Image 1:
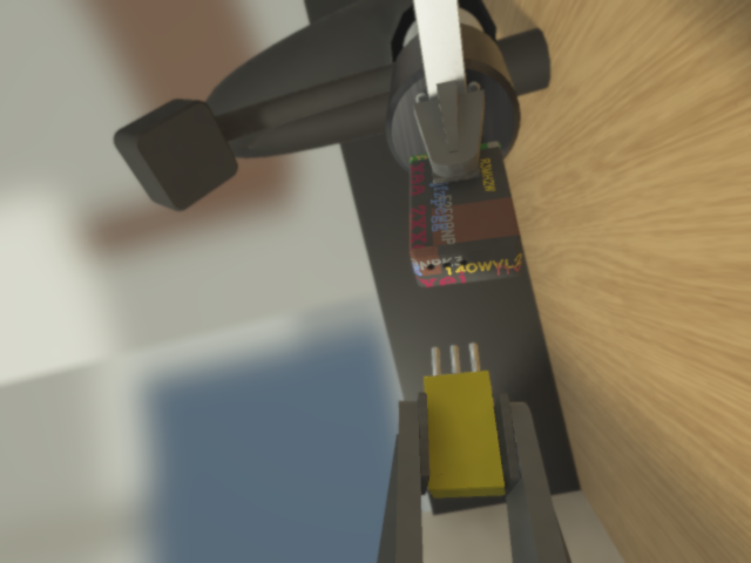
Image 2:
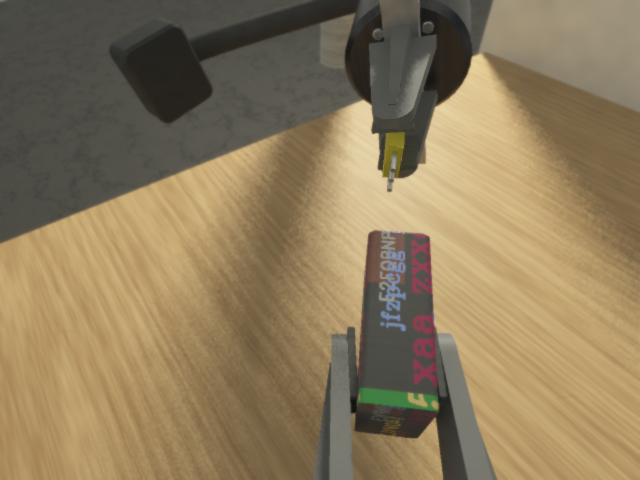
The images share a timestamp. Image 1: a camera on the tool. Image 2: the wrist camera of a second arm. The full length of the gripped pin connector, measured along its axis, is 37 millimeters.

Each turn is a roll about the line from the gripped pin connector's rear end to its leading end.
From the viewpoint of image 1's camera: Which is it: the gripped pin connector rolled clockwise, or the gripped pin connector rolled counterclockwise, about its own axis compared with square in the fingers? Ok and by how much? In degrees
Counterclockwise, 13 degrees
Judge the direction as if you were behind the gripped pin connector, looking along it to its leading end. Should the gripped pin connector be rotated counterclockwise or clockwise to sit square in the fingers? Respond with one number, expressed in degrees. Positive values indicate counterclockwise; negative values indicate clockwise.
-13
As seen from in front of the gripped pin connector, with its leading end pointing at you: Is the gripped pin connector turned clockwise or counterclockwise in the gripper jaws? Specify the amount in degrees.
Clockwise, 13 degrees
